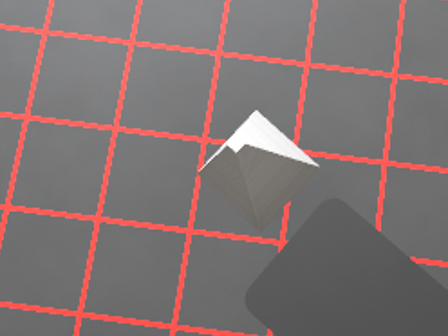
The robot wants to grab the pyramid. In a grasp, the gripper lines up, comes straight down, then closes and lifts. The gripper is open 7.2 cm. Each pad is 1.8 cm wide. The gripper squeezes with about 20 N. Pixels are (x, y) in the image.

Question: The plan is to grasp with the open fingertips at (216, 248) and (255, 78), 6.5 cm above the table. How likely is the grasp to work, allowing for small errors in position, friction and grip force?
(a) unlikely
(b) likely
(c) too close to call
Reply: b
